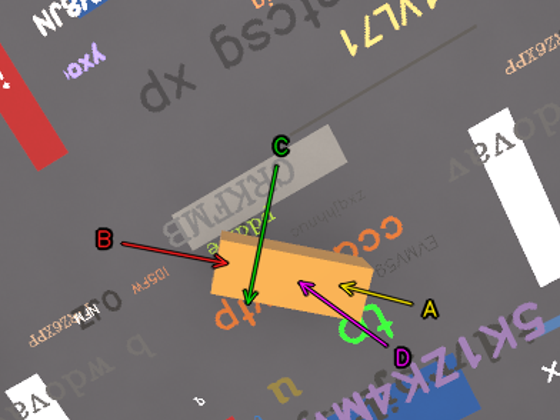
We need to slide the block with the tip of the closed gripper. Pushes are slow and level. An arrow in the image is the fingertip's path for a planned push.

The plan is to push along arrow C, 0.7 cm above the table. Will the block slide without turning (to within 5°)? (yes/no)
no
